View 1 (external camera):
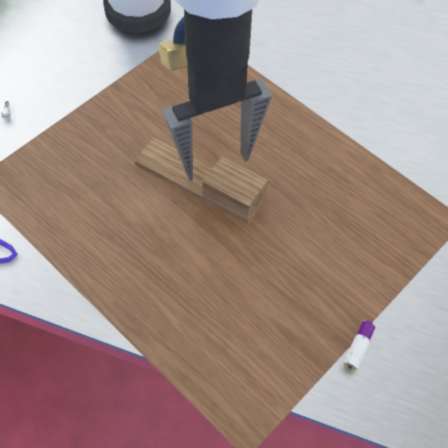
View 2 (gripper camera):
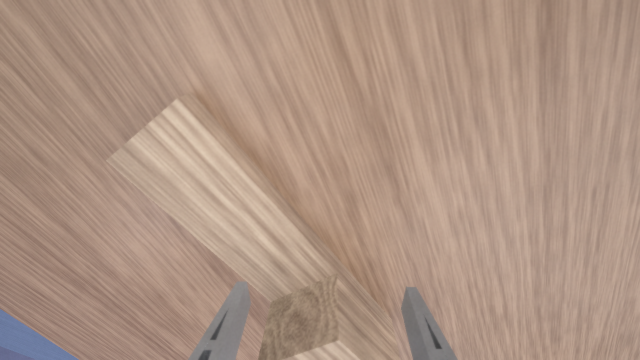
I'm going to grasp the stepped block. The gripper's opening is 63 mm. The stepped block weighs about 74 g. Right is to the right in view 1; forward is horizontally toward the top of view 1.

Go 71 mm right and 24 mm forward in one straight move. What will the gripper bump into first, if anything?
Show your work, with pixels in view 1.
Path of the gripper's tip: [216, 166] to [279, 149]
Height above the table: 22 mm to 22 mm
After 25 mm, a finger hits the stepped block at [215, 165].
Answer: The stepped block
